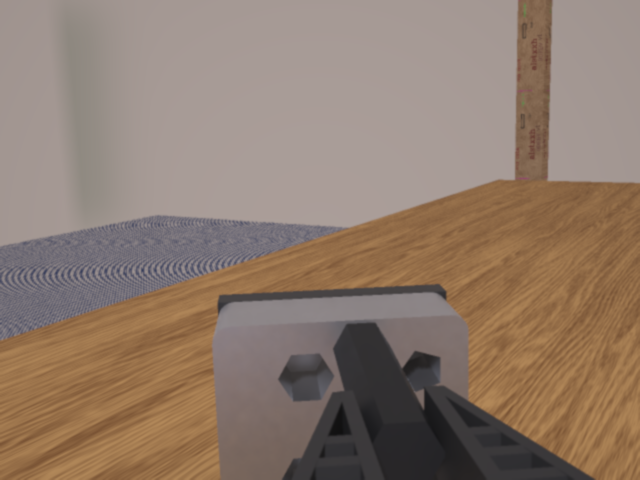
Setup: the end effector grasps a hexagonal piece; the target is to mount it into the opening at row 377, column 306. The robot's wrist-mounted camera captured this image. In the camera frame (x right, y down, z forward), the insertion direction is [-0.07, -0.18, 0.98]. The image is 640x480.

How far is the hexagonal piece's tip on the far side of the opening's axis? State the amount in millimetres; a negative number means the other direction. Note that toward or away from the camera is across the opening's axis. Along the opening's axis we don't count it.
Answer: -8
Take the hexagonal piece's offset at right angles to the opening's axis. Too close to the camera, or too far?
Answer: Too close.
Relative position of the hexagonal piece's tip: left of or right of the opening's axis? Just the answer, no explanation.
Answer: Right
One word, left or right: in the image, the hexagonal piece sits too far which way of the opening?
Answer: right
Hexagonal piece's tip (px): [361, 347]
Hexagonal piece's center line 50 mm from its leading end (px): [390, 419]
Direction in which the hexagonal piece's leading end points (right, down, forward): [-0.07, -0.18, 0.98]
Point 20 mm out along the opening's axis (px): [310, 404]
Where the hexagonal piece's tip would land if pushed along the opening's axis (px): [357, 337]
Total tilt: 0°
